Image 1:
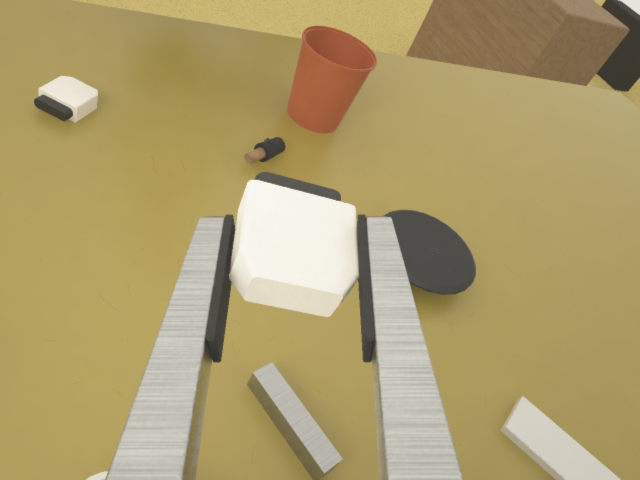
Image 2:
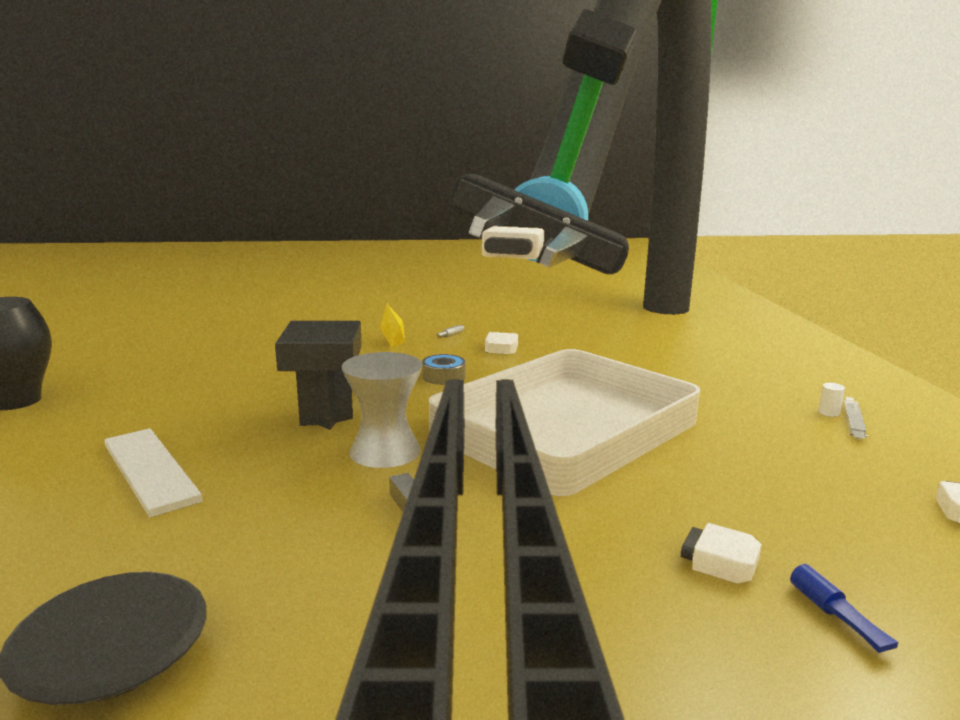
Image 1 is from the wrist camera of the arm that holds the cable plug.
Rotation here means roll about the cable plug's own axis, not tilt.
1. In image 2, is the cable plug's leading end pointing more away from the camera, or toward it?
toward
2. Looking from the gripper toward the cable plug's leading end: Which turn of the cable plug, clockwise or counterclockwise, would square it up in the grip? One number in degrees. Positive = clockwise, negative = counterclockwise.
-20
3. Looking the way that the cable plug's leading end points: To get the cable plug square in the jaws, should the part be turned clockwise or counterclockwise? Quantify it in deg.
counterclockwise, 20°
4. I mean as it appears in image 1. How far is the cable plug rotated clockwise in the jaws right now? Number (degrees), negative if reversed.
20
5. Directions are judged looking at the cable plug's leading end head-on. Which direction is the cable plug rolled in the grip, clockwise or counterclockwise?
counterclockwise
